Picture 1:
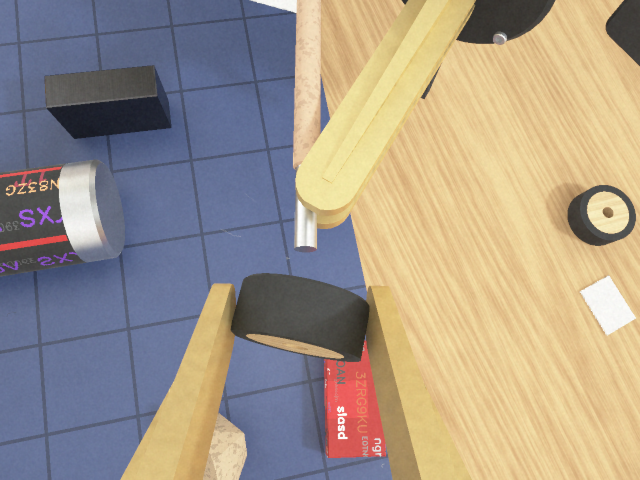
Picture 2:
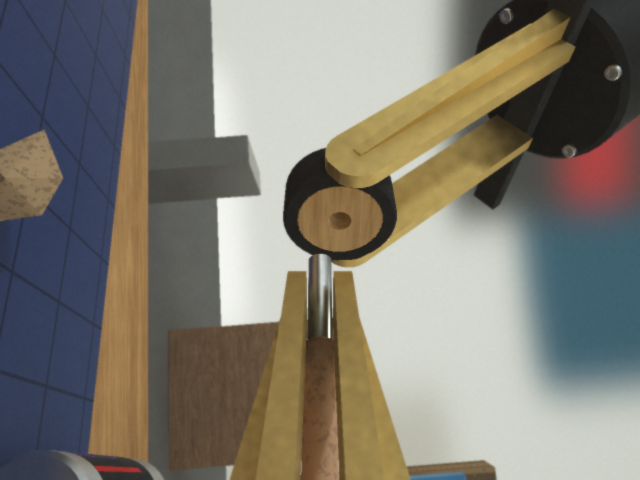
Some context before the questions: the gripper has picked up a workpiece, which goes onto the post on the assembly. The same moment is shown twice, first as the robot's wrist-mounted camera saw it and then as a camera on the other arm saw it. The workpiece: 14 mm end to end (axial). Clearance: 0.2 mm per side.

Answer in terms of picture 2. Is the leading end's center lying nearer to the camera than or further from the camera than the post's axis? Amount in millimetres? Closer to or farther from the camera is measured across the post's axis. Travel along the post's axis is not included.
0 mm
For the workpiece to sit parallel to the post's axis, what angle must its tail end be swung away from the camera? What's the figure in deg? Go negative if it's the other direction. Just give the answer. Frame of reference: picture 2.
-12
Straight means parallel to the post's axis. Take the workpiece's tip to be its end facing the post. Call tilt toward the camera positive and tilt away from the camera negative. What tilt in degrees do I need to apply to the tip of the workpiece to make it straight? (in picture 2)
-12°
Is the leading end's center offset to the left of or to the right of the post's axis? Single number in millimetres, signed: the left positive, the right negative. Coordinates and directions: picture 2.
-6
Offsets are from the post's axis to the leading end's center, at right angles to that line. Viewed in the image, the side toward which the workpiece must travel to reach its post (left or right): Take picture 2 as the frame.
Left
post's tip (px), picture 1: (305, 249)
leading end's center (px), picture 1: (307, 293)
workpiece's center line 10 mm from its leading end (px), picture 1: (298, 332)
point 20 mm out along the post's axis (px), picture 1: (304, 323)
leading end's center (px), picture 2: (339, 221)
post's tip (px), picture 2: (320, 260)
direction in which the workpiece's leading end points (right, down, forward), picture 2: [-0.01, 0.67, -0.74]
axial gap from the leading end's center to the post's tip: 13 mm
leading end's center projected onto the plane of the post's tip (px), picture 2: (341, 259)
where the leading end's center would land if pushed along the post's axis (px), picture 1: (307, 243)
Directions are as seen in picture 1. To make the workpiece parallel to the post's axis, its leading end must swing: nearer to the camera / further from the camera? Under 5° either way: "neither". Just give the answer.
neither
